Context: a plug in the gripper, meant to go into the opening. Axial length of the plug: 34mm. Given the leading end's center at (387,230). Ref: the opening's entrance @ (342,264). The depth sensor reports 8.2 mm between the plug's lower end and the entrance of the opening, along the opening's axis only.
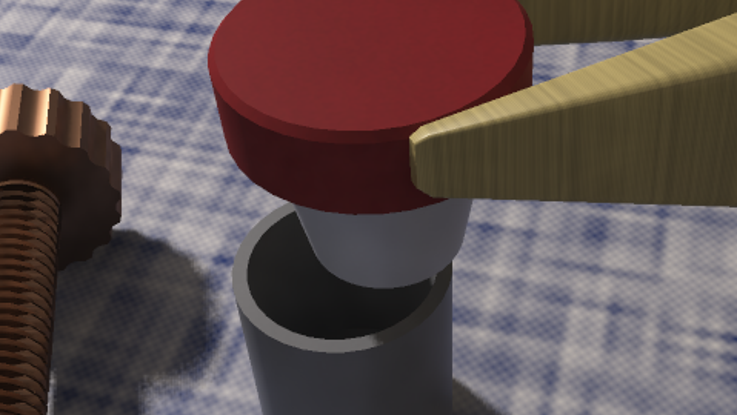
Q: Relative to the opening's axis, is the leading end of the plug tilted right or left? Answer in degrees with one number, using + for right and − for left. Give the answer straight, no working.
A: 1
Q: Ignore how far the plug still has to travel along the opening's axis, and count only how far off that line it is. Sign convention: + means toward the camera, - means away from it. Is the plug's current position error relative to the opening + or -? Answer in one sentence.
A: The error is +.
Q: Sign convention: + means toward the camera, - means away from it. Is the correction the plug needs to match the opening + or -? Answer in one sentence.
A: The correction is -.
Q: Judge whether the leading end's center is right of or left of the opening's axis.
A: Right
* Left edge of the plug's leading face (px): (311,238)
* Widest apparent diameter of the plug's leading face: 153 px
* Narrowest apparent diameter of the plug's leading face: 108 px
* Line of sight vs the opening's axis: 43°
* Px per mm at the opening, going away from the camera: 4.8
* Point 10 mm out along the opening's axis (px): (336,217)
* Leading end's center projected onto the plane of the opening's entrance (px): (390,268)
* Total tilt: 1°
